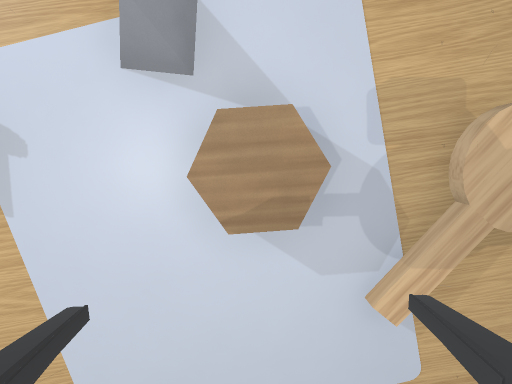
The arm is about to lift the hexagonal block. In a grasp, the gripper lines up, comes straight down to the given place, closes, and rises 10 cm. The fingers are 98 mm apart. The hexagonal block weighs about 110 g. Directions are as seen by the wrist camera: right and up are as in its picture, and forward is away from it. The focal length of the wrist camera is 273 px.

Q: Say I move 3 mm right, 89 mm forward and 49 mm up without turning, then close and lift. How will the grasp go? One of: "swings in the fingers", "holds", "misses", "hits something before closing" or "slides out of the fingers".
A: holds

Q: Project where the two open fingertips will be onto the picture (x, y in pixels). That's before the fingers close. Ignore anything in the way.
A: [180, 171] and [335, 168]
